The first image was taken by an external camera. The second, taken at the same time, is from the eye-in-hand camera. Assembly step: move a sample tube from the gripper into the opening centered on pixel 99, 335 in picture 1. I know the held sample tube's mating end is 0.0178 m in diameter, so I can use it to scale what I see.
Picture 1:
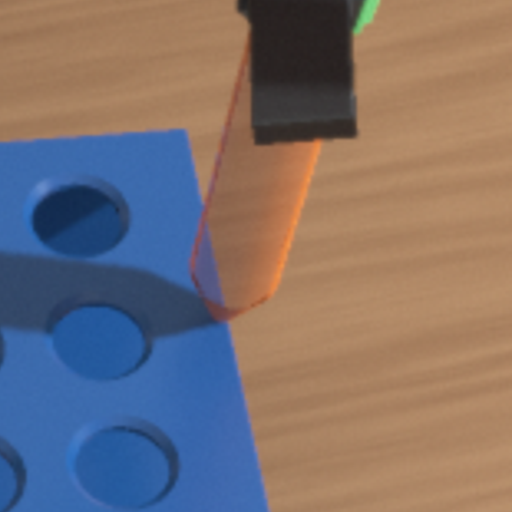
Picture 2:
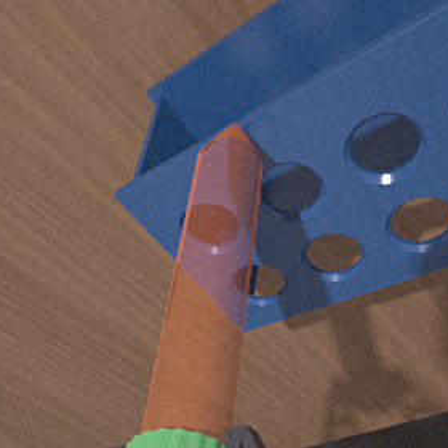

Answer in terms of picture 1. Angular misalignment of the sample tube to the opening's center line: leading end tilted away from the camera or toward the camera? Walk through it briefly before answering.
If it were straight, the sample tube would be seen about 36° from end-on
It's seen about 33° from end-on
Its tail end leans 36 - 33 = 3° toward the camera, so its leading end points away from the camera
=> away
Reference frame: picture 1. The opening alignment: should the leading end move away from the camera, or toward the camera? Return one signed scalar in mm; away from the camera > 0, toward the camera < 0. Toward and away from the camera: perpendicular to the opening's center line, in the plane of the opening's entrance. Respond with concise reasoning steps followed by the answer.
Picture 1: leading end at x=222, y=313, opening at x=99, y=335
Picture 2: leading end at x=235, y=131, opening at x=289, y=194
Let g be the gap along the axis, d the offset away from picture 1's camera, and s the offset to the right in picture 1
s ≈ 23.3 mm
In picture 1 it looks 7.9 mm out along the axis: 0.57 g + 0.82 d - 0.03 s = 7.9
In picture 2 it looks -17.3 mm across the axis (right is positive): -0.95 d - 0.33 s = -17.3
Solving: g = 0.5 mm, d = 10.1 mm
=> -10.1
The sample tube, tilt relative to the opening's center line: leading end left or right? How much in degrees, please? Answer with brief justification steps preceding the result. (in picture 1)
Leading end at x=222, y=313
50 mm back along its center line: x=262, y=171
If it were straight, that would be at x=253, y=158
The difference has a component of 10.5 px right
At about 5.41 px/mm, that's 10.5 / 5.41 = 1.9 mm
Its tail end leans asin(1.9 / 50) = 2° that way, so its leading end points left
=> left, 2°
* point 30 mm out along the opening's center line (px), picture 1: x=112, y=245
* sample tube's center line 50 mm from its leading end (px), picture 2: x=214, y=260
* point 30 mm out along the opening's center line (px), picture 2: x=278, y=268
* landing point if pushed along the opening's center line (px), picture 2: x=235, y=131
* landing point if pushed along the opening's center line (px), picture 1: x=222, y=313
